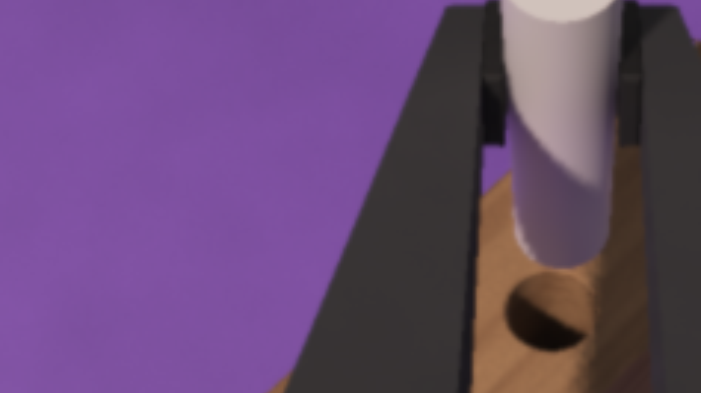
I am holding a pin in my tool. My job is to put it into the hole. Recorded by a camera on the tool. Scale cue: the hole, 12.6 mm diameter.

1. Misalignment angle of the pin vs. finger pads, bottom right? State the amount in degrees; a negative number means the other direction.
0
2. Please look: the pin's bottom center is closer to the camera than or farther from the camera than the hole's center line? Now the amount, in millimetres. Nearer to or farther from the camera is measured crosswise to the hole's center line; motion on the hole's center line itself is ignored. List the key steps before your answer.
Bottom at (561, 226), hole at (551, 309)
Gap along the axis ≈ 20.9 mm
Pushed straight in, it lands at (558, 300)
Its miss has a component of 8.9 px farther from the camera
Scale that way ≈ 6.3 px/mm
Offset = 8.9 / 6.3 = 1.4 mm
So: 1.4 mm farther
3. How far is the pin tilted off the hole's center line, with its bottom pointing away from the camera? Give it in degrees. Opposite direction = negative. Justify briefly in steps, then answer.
If it were straight, the pin would be seen about 30° from end-on
It's seen about 26° from end-on
Its tail end leans 30 - 26 = 4° closer to the camera, so its bottom points farther from the camera
So: 4
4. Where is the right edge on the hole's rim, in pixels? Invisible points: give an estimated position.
(596, 311)
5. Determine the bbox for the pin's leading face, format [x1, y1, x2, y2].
[514, 184, 609, 268]
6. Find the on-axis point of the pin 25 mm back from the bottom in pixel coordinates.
(561, 132)
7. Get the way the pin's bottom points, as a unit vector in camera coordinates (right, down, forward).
[0.00, 0.60, 0.80]
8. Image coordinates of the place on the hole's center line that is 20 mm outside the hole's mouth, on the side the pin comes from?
(554, 238)
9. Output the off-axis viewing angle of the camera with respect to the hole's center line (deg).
27
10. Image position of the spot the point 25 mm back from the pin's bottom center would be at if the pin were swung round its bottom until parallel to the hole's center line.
(567, 117)
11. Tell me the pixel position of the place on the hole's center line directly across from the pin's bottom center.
(554, 235)
